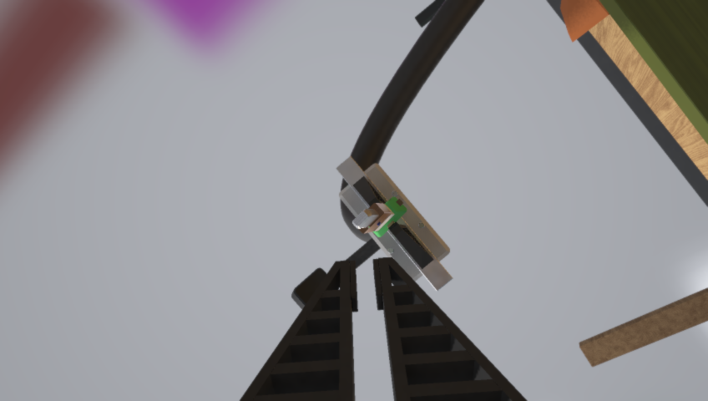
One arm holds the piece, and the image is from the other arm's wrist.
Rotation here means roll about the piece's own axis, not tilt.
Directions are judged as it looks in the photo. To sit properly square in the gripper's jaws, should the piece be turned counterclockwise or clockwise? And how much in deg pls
4 degrees clockwise

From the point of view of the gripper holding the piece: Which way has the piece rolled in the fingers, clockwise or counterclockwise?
Clockwise
